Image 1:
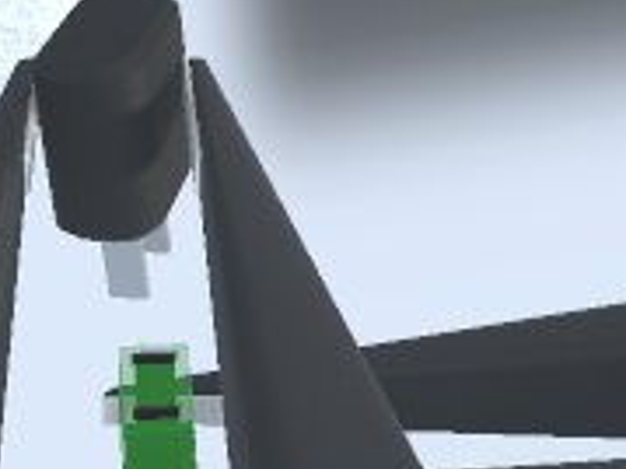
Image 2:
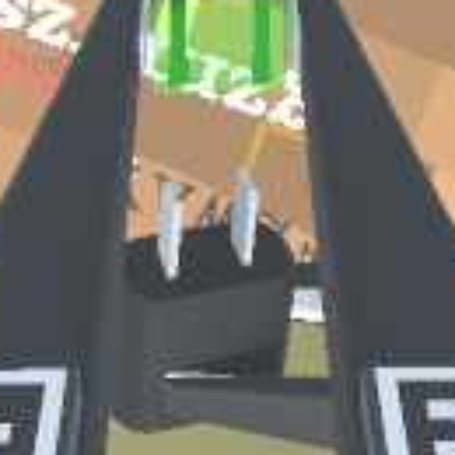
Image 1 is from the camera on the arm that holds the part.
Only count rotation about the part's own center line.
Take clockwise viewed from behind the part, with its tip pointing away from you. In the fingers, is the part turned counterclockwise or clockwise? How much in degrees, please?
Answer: clockwise, 18°
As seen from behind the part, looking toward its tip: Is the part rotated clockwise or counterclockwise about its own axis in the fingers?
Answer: clockwise
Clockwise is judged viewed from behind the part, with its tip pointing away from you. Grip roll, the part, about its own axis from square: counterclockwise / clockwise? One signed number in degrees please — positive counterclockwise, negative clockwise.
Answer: -18
